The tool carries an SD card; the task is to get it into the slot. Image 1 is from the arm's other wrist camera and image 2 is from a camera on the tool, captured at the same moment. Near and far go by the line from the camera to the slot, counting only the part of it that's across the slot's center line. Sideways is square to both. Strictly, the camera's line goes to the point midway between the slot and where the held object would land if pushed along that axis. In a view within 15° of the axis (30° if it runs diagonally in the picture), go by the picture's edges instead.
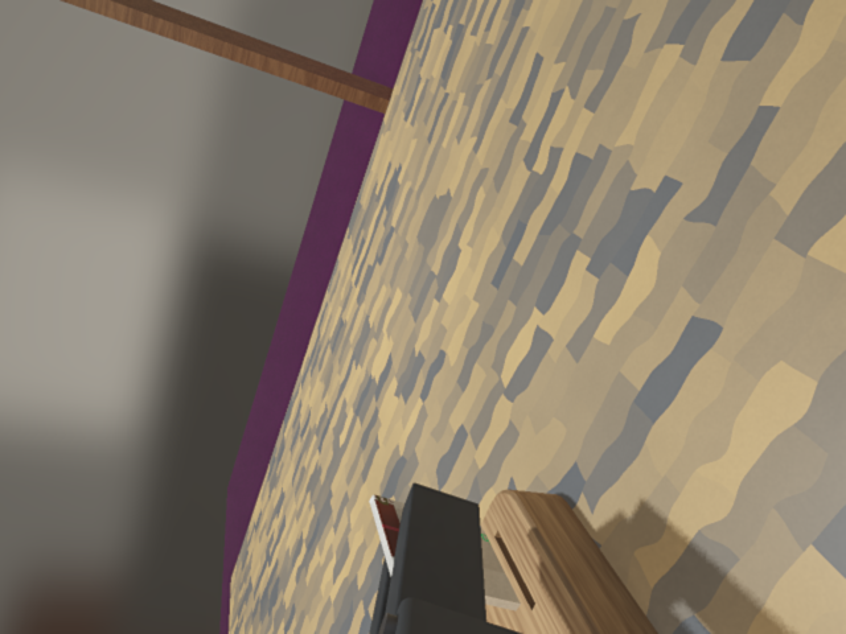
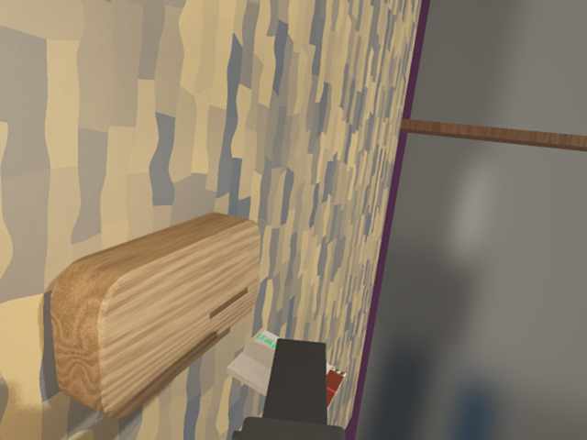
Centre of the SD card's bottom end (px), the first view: (498, 565)
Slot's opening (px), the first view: (513, 567)
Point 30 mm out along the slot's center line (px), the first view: (408, 563)
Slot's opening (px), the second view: (230, 302)
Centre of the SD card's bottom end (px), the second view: (246, 349)
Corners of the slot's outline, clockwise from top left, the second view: (209, 313), (247, 286), (247, 292), (209, 320)
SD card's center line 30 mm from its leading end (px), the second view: (327, 395)
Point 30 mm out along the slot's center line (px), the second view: (306, 326)
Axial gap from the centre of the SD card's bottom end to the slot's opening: 13 mm
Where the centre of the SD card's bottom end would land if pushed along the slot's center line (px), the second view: (214, 337)
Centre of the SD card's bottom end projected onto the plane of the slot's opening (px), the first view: (543, 567)
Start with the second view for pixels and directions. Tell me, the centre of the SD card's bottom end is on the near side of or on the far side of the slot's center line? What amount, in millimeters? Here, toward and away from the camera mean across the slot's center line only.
Near side, 2 mm
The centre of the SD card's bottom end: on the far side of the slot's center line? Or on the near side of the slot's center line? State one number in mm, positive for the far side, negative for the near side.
-2
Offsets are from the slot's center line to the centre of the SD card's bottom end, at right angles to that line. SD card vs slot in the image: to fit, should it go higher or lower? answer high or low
high
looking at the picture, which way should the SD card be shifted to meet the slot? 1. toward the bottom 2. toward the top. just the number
2
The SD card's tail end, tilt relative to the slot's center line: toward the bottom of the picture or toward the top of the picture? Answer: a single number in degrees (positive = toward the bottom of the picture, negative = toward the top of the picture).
9
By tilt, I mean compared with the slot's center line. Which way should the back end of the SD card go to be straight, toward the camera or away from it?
Toward the camera, by 7°.
